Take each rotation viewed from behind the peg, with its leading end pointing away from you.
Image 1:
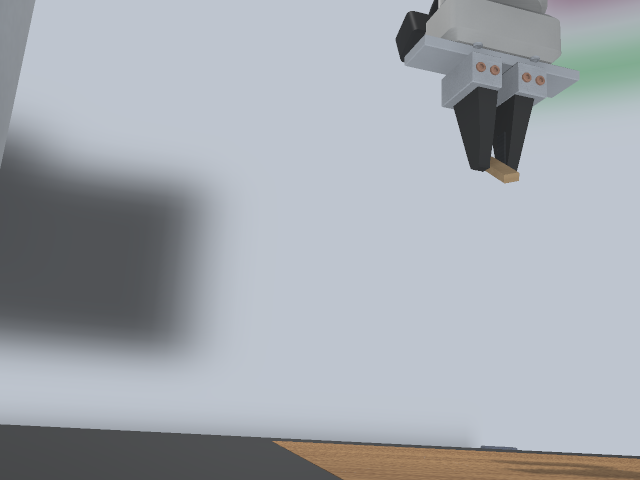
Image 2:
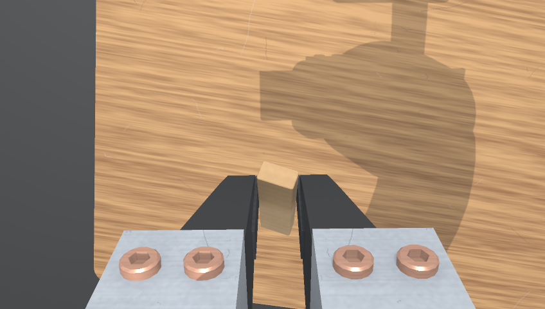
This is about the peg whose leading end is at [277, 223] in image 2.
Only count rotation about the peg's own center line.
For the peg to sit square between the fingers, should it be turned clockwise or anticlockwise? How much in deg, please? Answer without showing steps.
19 degrees anticlockwise
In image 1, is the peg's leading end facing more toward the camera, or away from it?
Toward
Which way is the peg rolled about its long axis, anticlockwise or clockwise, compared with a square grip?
Clockwise
